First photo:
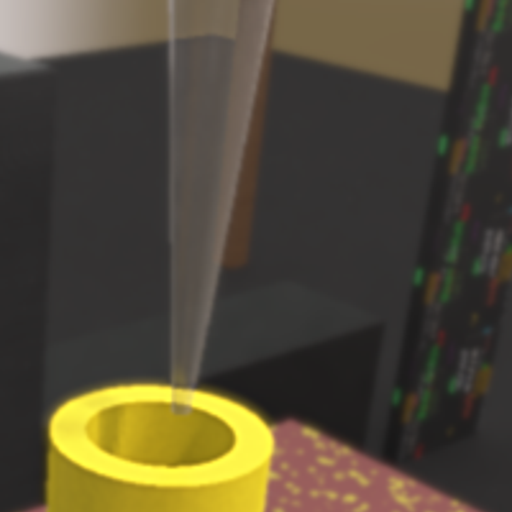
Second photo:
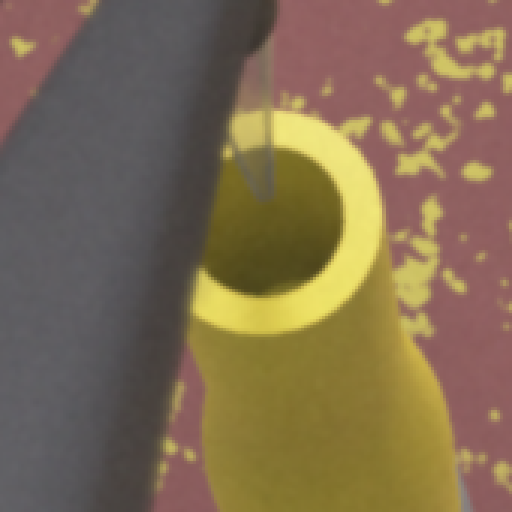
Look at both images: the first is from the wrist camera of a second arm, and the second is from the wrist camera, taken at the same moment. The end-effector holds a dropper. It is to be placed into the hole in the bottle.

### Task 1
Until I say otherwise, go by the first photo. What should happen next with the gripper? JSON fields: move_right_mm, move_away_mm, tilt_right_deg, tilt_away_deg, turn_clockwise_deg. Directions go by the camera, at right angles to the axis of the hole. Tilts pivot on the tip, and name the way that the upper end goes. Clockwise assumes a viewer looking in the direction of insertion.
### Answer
{"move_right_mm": -1.5, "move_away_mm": -0.1, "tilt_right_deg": 0, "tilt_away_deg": 0, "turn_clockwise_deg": 0}
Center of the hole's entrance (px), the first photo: [160, 432]
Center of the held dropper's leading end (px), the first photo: [180, 411]
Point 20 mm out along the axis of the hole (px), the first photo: [181, 198]
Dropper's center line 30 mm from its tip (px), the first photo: [217, 35]
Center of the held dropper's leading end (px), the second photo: [264, 192]
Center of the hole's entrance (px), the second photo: [266, 220]
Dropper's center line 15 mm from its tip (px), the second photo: [245, 120]
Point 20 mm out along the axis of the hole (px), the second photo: [239, 124]
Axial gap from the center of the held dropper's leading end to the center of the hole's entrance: 2.1 mm
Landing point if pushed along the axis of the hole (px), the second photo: [267, 202]
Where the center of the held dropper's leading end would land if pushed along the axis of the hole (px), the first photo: [178, 433]
